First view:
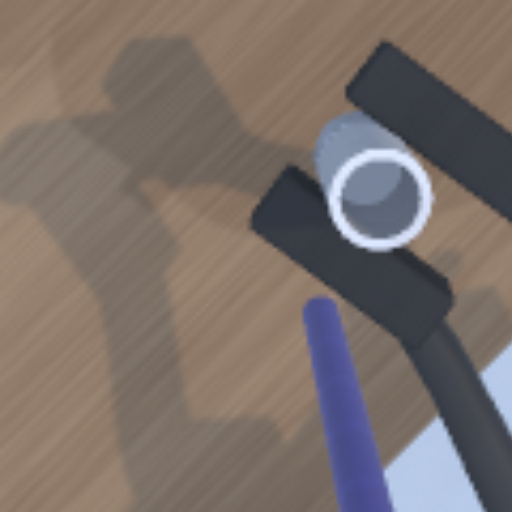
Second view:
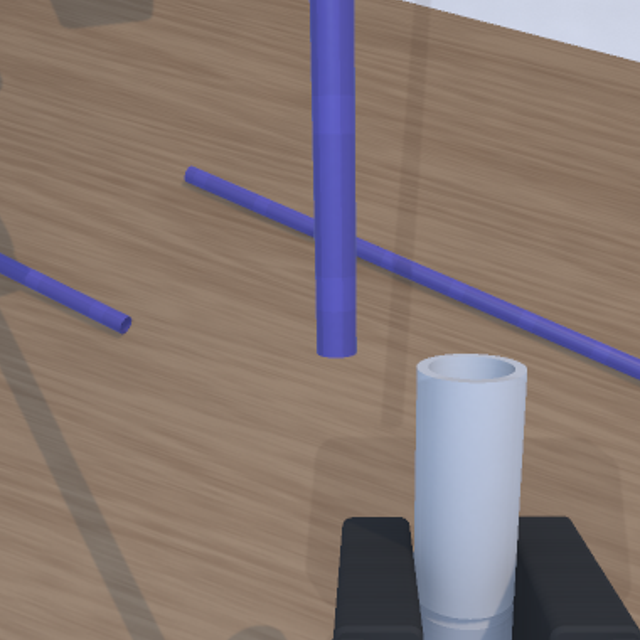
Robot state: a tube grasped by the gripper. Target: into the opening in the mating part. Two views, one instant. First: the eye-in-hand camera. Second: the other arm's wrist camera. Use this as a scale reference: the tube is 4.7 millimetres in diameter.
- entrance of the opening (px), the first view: (380, 199)
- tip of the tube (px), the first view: (320, 313)
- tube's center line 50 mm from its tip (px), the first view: (342, 408)
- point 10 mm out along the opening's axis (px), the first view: (386, 211)
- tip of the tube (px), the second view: (336, 352)
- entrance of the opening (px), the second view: (471, 367)
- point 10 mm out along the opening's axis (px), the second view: (474, 286)
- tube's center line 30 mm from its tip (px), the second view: (333, 83)
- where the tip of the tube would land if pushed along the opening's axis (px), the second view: (337, 373)
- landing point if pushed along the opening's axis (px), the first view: (319, 309)
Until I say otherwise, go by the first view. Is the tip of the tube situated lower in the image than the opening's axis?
yes
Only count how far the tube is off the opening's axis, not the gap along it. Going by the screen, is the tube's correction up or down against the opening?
The correction is up on the screen.
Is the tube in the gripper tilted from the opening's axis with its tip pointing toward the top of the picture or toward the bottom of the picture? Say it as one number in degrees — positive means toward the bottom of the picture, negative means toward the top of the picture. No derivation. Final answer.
0
